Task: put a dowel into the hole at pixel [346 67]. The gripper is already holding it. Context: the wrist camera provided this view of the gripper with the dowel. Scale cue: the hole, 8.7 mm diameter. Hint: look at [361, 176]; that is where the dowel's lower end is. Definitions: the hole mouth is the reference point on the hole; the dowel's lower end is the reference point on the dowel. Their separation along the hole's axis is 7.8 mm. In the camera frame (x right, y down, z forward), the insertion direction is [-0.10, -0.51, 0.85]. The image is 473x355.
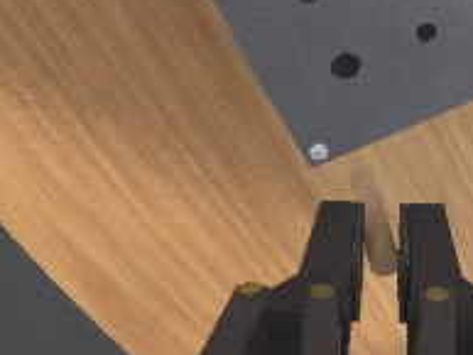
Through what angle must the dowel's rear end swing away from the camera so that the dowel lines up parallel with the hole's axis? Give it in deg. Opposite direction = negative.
4

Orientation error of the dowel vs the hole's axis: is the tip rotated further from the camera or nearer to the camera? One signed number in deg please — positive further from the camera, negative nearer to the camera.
4

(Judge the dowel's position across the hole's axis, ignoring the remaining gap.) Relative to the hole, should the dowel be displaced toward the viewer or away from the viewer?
Toward the viewer

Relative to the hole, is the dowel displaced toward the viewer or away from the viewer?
Away from the viewer
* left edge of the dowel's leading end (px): [349, 179]
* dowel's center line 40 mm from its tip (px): [382, 254]
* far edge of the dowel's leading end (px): [363, 186]
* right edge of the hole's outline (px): [360, 64]
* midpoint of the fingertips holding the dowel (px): [381, 231]
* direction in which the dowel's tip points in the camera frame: [-0.13, -0.44, 0.89]
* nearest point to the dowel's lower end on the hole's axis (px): [348, 79]
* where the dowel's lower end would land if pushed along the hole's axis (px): [358, 162]
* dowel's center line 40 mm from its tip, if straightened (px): [378, 264]
